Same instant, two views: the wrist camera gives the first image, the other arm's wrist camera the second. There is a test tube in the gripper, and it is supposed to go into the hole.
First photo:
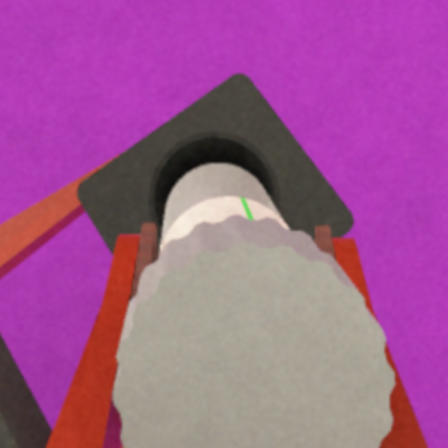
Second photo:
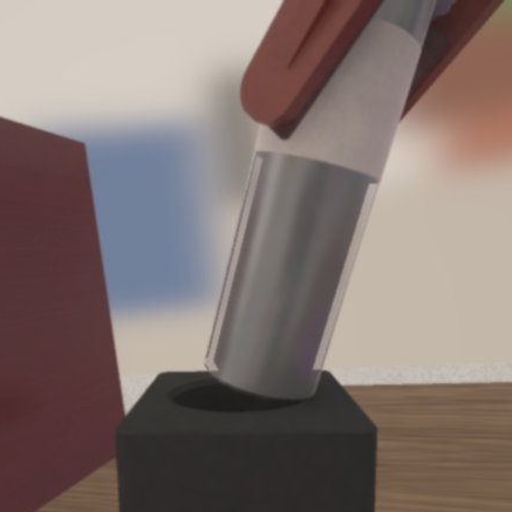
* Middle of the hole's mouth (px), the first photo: (214, 197)
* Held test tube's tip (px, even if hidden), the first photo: (218, 217)
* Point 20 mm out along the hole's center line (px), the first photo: (211, 186)
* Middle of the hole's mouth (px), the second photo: (238, 392)
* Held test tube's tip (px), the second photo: (258, 379)
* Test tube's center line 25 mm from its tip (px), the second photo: (294, 249)
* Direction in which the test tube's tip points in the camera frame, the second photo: [-0.23, 0.93, 0.27]
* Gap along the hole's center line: 3 mm
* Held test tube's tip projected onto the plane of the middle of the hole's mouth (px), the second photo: (258, 394)
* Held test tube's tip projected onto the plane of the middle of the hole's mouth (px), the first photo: (218, 218)
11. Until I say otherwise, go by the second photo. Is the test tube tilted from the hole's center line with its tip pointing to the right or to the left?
Left
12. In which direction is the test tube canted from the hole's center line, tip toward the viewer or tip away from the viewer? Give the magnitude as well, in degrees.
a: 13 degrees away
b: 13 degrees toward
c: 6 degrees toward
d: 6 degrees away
d
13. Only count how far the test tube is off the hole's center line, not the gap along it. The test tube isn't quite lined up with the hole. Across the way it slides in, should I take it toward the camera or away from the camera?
away
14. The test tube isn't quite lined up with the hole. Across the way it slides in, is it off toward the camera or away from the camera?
toward
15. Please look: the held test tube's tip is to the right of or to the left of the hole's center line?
Right
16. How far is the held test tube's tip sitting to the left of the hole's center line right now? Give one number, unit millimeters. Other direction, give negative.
-4
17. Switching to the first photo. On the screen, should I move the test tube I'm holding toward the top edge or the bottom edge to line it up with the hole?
top
